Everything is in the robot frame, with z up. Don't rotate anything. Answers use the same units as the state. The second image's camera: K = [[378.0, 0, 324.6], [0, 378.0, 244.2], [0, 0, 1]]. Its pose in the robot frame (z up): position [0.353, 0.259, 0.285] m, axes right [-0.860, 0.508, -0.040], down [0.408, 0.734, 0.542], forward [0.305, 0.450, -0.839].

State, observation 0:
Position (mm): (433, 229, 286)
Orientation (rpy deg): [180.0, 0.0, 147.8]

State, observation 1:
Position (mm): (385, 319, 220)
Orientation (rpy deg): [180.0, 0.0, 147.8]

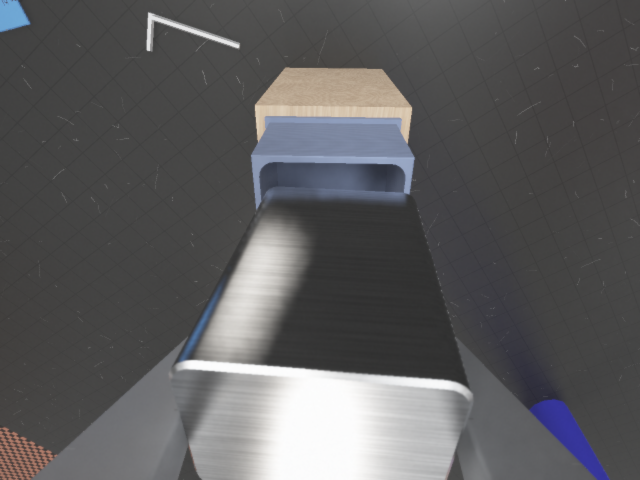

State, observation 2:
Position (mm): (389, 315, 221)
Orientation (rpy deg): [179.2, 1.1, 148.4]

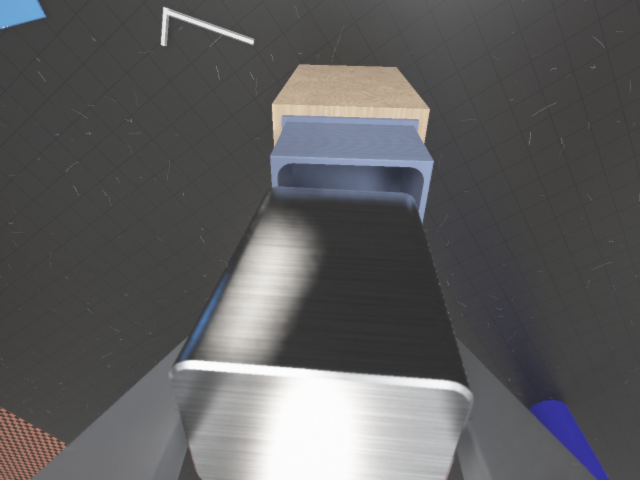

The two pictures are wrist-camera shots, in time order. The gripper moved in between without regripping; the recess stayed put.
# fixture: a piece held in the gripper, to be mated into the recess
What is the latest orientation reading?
[179.2, 1.1, 148.4]
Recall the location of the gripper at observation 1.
(385, 319, 220)
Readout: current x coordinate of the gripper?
389 mm
